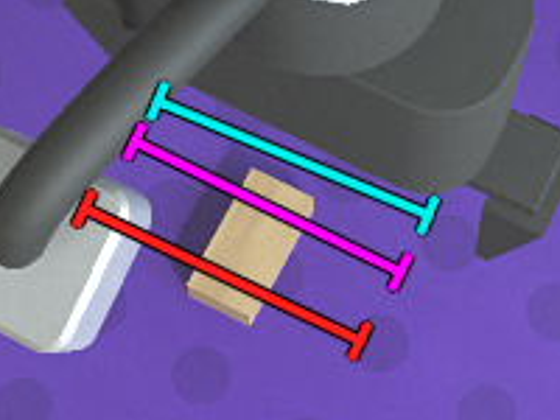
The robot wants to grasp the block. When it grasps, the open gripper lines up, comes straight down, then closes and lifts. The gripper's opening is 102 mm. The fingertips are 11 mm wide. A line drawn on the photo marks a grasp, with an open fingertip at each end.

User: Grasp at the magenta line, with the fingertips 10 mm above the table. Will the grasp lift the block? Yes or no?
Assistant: Yes
